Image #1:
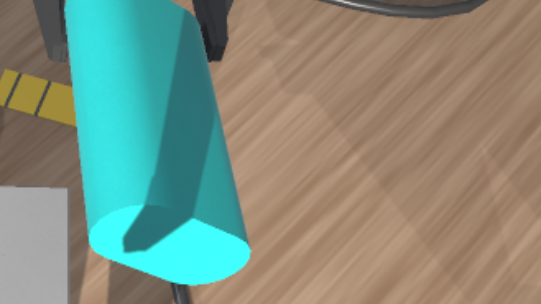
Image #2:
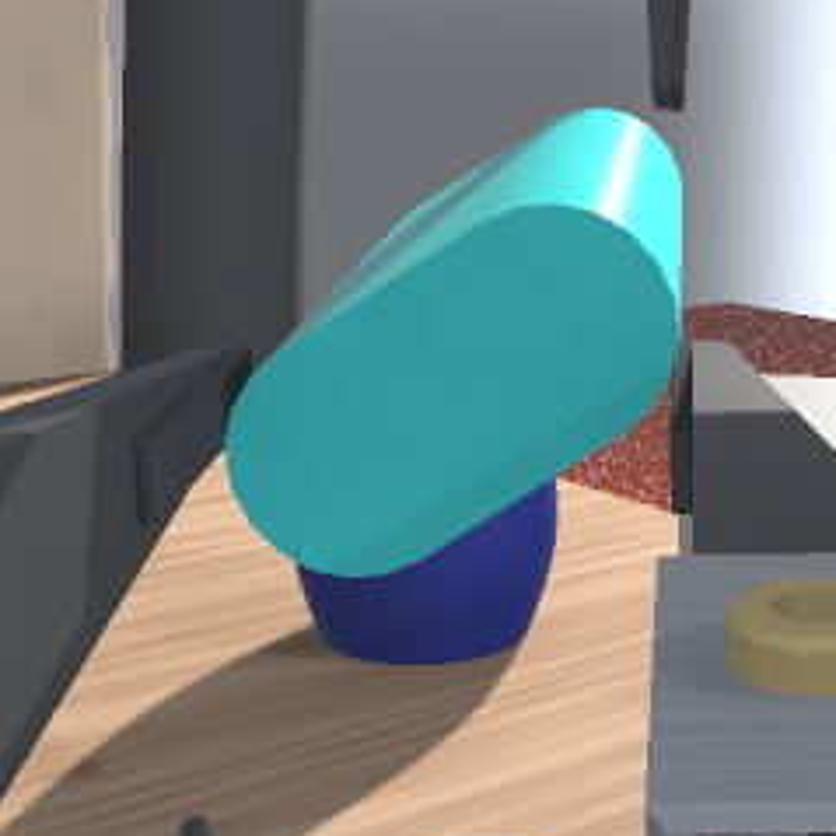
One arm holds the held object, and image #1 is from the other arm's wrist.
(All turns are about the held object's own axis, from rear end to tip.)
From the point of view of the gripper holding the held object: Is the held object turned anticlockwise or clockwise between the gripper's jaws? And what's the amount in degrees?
anticlockwise, 32°
